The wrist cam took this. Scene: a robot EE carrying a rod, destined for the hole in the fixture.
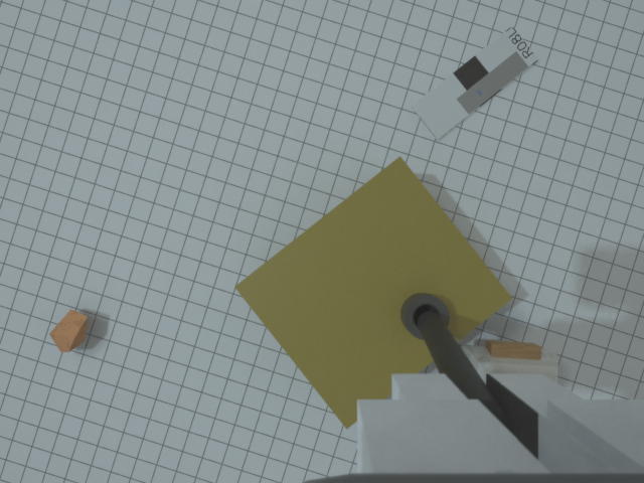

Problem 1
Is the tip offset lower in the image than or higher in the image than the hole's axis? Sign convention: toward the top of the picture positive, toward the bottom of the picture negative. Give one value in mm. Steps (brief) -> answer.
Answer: Tip at (429, 323), hole at (427, 317)
Gap along the axis ≈ 2.9 mm
Pushed straight in, it lands at (428, 321)
Its miss has a component of 4.0 px toward the bottom of the picture
Scale that way ≈ 2.49 px/mm
Offset = 4.0 / 2.49 = 1.6 mm
Answer: -1.6

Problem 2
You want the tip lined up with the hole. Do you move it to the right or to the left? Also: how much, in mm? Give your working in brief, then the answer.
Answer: Tip at (429, 323), hole at (427, 317)
Gap along the axis ≈ 2.9 mm
Pushed straight in, it lands at (428, 321)
Its miss has a component of 1.1 px to the right
Scale that way ≈ 2.49 px/mm
Offset = 1.1 / 2.49 = 0.4 mm
Answer: Left, 0.4 mm

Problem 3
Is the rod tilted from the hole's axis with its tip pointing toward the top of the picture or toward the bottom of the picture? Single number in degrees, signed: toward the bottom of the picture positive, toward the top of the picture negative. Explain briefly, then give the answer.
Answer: Tip at (429, 323)
50 mm back along its center line: (456, 370)
If it were straight, that would be at (469, 353)
The difference has a component of 17.8 px toward the bottom of the picture
At about 3.46 px/mm, that's 17.8 / 3.46 = 5.1 mm
Its back end leans asin(5.1 / 50) = 6° that way, so its tip points toward the top of the picture
Answer: -6

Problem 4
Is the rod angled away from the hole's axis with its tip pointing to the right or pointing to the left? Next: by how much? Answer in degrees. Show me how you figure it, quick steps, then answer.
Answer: Tip at (429, 323)
50 mm back along its center line: (456, 370)
If it were straight, that would be at (469, 353)
The difference has a component of 12.7 px to the left
At about 3.46 px/mm, that's 12.7 / 3.46 = 3.7 mm
Its back end leans asin(3.7 / 50) = 4° that way, so its tip points to the right
Answer: Right, 4°
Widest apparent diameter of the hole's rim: 26 px
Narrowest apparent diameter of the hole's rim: 26 px
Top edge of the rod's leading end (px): (429, 311)
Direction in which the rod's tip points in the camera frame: [0.07, -0.10, 0.99]
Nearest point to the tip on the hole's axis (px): (428, 319)
